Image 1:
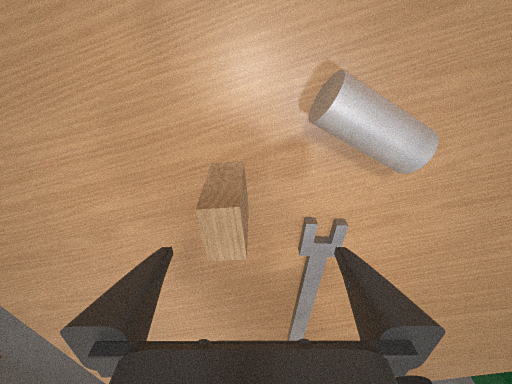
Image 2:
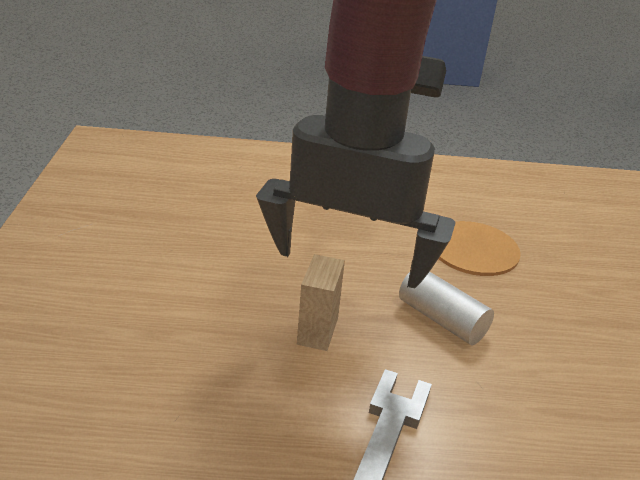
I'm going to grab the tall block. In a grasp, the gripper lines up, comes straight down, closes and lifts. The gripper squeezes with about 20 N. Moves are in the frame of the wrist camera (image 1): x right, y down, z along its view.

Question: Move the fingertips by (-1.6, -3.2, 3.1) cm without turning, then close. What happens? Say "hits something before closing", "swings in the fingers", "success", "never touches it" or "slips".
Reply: success

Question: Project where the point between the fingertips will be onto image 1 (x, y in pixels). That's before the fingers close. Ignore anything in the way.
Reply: (231, 193)
